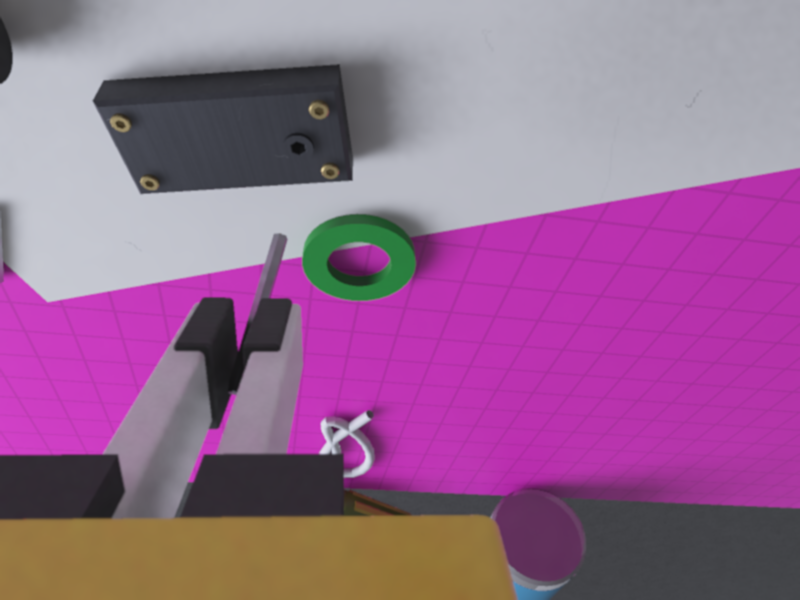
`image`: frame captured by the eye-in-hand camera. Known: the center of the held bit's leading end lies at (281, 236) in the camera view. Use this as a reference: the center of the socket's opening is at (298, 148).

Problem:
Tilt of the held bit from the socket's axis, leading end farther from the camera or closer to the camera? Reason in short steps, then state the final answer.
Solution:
If it were straight, the held bit would be seen about 45° from end-on
It's seen about 65° from end-on
Its back end leans 65 - 45 = 20° farther from the camera, so its leading end points closer to the camera
=> closer

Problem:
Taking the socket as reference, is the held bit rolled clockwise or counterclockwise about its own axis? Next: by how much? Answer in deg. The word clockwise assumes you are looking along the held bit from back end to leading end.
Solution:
7 degrees clockwise

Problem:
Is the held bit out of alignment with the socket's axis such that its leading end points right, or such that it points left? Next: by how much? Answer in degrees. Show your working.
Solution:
Leading end at (281, 236)
30 mm back along its center line: (243, 360)
If it were straight, that would be at (265, 343)
The difference has a component of 20.4 px left
At about 5.06 px/mm, that's 20.4 / 5.06 = 4.0 mm
Its back end leans asin(4.0 / 30) = 8° that way, so its leading end points right
=> 8 degrees right

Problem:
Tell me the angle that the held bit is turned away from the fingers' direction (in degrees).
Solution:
45

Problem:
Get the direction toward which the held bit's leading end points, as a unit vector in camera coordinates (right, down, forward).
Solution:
[0.18, -0.91, 0.37]

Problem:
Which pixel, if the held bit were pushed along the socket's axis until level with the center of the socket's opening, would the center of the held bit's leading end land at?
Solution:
(293, 147)
